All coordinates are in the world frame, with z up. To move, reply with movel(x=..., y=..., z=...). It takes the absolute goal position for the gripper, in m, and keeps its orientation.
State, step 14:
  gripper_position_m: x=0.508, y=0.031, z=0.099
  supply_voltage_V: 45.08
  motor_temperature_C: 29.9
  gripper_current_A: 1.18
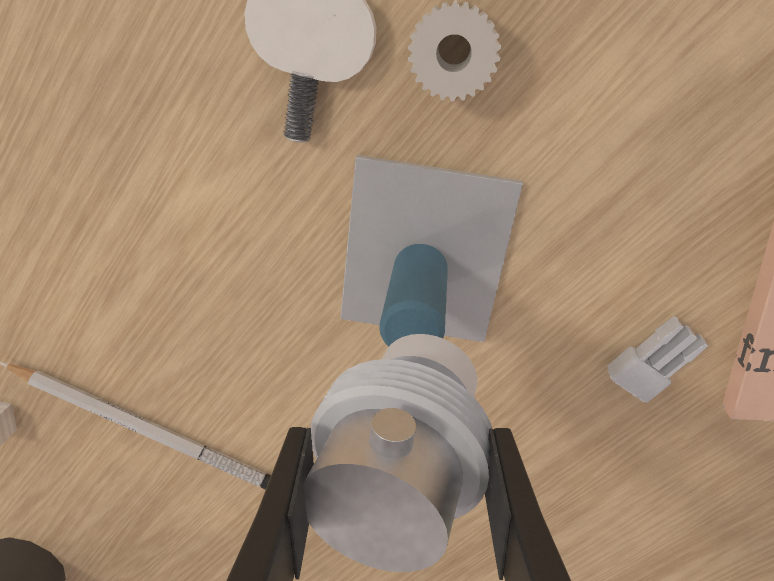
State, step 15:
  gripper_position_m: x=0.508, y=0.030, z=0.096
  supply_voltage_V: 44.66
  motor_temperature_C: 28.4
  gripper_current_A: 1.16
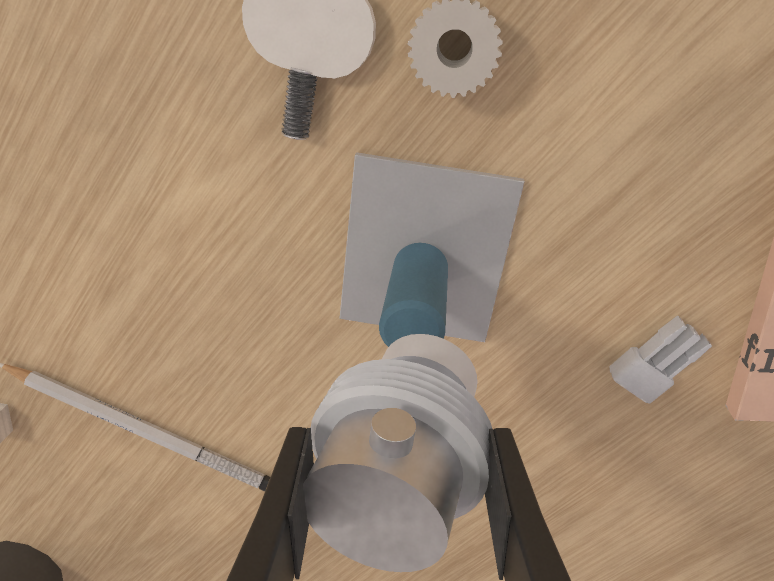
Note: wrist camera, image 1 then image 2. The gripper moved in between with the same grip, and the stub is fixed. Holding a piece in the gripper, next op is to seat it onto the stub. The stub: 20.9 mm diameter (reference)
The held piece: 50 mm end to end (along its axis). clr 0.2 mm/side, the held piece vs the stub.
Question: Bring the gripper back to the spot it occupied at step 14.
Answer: movel(x=0.508, y=0.031, z=0.099)
